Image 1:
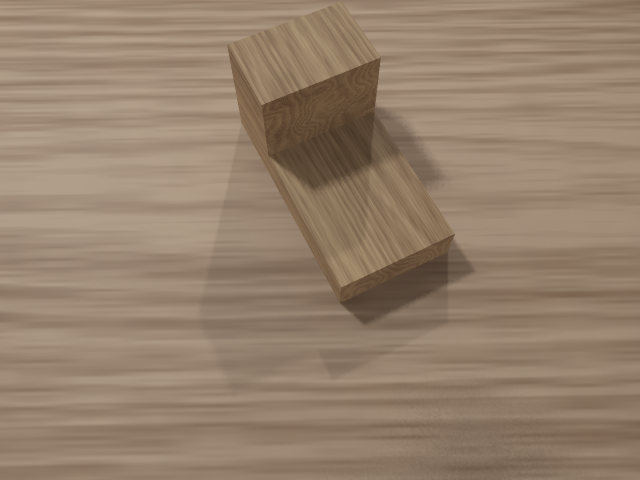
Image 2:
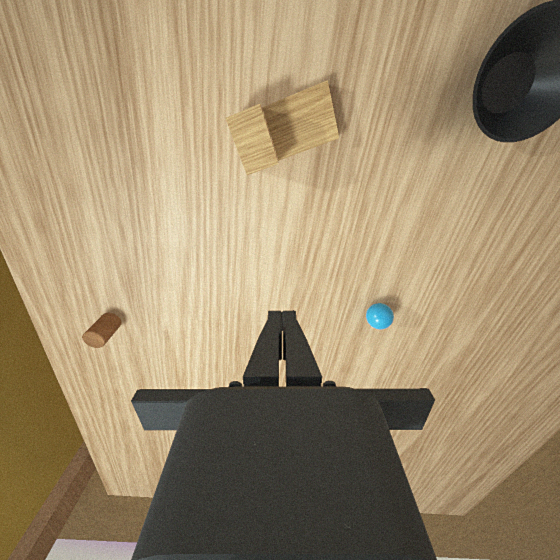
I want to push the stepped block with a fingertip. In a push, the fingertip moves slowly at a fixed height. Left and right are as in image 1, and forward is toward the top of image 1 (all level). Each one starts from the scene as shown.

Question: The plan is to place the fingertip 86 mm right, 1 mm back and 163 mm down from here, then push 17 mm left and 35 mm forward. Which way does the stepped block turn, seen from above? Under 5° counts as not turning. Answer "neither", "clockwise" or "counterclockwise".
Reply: clockwise

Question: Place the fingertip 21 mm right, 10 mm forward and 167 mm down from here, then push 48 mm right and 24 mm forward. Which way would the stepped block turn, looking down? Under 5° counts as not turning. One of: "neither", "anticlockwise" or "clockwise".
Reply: clockwise

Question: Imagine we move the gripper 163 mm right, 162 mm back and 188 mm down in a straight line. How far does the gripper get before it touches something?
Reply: About 267 mm

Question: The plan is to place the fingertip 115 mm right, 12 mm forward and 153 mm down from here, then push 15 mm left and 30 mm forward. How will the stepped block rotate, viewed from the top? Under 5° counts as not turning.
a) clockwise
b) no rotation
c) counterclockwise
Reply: c

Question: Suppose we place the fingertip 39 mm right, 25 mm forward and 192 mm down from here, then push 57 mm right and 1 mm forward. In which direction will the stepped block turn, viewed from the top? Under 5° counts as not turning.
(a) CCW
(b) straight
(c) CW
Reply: c

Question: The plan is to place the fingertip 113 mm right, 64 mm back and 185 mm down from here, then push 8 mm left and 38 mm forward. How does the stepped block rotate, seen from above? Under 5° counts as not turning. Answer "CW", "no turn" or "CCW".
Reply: no turn

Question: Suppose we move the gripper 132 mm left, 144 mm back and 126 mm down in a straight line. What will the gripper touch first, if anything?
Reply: Nothing

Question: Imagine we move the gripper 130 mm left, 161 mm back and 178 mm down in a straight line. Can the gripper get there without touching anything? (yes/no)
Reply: no

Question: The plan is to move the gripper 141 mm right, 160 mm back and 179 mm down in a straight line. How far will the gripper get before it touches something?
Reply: About 264 mm
